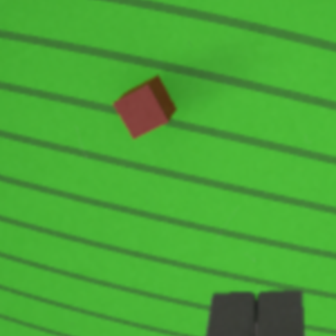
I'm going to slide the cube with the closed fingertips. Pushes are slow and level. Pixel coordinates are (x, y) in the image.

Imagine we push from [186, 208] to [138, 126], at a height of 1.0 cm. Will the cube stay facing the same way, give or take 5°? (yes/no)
no

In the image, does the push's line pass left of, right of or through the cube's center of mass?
Left of it

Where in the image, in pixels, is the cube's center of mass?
[145, 106]

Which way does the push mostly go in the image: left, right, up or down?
up
